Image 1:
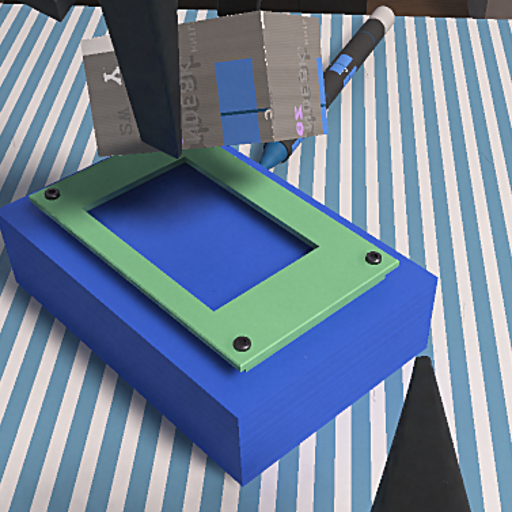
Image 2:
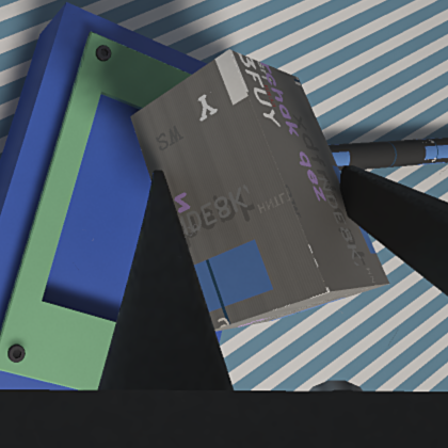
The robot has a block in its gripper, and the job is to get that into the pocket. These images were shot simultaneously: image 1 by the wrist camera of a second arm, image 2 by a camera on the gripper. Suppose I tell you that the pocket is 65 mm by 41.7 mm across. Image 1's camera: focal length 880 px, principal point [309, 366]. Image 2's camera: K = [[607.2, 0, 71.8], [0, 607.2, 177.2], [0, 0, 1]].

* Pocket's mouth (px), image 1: [197, 226]
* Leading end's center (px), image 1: [214, 145]
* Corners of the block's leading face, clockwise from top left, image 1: [98, 157], [166, 148], [328, 133], [274, 141]
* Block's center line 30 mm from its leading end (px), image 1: [201, 36]
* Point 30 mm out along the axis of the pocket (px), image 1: [189, 142]
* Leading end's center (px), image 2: [202, 219]
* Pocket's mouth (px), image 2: [134, 214]
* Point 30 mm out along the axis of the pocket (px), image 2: [184, 208]
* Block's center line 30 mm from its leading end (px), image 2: [302, 171]
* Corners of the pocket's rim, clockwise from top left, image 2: [101, 91], [216, 137], [168, 337], [41, 301]
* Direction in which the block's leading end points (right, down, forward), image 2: [-0.65, 0.42, 0.63]
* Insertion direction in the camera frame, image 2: [-0.32, 0.11, 0.94]
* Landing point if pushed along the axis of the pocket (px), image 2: [159, 223]
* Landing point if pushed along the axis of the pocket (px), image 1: [219, 215]

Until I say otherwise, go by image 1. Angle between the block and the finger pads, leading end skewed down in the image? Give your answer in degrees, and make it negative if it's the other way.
45

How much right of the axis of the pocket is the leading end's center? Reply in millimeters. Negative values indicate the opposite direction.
7.0

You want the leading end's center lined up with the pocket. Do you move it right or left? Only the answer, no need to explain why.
Left

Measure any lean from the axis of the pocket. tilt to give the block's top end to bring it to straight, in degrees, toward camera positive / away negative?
+32°

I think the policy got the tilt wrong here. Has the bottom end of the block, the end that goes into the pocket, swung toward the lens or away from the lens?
toward

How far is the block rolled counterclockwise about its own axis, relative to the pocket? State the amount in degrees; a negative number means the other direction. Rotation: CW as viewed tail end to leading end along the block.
22

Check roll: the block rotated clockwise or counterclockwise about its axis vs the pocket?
Counterclockwise

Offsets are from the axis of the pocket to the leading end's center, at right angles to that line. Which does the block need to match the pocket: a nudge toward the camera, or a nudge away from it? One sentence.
It needs a nudge toward the camera.

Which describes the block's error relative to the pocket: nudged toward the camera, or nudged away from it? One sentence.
It's nudged away from the camera.

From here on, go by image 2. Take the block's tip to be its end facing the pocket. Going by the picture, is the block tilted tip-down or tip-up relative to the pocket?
tip-down
